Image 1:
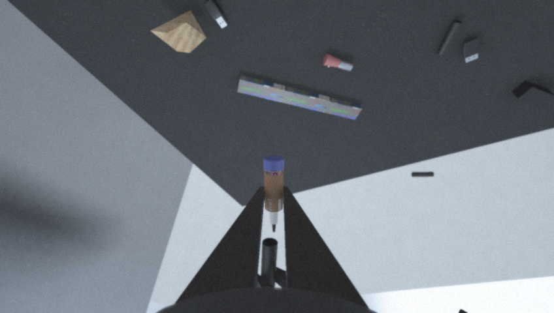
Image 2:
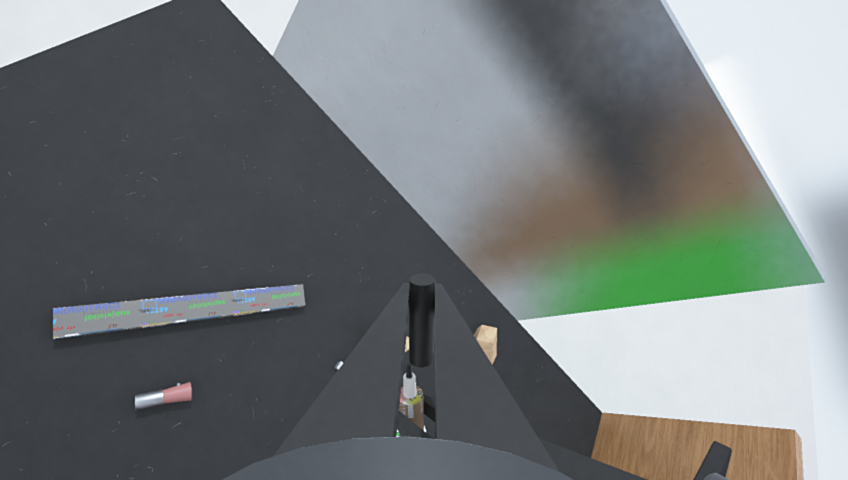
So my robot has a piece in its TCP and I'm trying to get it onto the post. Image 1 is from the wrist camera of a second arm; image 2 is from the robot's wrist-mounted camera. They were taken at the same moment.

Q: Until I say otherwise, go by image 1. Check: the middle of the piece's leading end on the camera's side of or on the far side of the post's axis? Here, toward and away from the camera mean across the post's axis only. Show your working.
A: Image 1: leading end at (270, 241), post at (273, 231)
Image 2: leading end at (421, 360), post at (408, 364)
Let g be the gap along the axis, d the offset away from image 1's camera, and s the offset to the right in image 1
s ≈ -2.7 mm
In image 1 it looks 6.7 mm out along the axis: 0.85 g - 0.53 d = 6.7
In image 2 it looks 1.5 mm out along the axis: 0.75 g + 0.53 d - 0.4 s = 1.5
Solving: g = 4.4 mm, d = -5.5 mm
Final answer: camera's side

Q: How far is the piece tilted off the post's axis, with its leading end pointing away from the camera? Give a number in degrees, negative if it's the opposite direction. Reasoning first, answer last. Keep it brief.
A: Leading end at (270, 241)
30 mm back along its center line: (268, 278)
If it were straight, that would be at (270, 278)
The difference has a component of 0.4 px away from the camera
At about 1.02 px/mm, that's 0.4 / 1.02 = 0.4 mm
Its back end leans asin(0.4 / 30) = 1° that way, so its leading end points towards the camera
Final answer: -1
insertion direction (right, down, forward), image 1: [0.00, -0.96, -0.28]
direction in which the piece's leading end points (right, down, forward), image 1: [0.05, -0.96, -0.29]
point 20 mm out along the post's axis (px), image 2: (407, 328)
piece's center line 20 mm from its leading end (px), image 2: (421, 321)
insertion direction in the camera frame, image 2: [0.02, 0.91, 0.41]
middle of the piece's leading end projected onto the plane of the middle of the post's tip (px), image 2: (421, 367)
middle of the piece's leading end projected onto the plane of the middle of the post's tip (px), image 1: (269, 236)
